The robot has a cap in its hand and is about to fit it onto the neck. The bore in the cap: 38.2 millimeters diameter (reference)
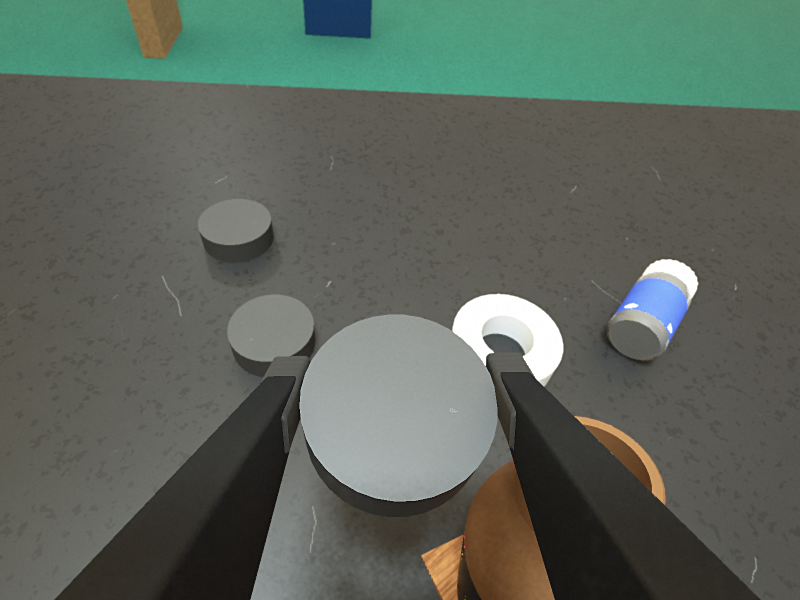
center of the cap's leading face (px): (395, 422)
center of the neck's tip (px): (589, 471)
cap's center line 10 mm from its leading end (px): (398, 405)
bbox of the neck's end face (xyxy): [520, 416, 662, 539]
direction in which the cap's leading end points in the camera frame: [-0.08, 0.57, 0.82]
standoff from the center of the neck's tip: 22.4 mm
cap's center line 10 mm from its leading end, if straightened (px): (394, 394)
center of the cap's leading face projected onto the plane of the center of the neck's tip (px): (396, 475)
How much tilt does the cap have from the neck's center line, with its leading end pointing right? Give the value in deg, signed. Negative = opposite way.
-10
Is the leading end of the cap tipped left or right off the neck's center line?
left
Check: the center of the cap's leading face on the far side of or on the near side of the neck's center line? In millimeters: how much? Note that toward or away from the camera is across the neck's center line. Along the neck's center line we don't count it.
near side, 16.6 mm
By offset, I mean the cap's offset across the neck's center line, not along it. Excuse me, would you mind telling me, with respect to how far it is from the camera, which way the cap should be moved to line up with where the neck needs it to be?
Farther from the camera
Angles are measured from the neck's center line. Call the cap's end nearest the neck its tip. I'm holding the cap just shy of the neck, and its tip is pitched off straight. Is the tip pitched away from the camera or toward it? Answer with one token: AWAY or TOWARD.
AWAY
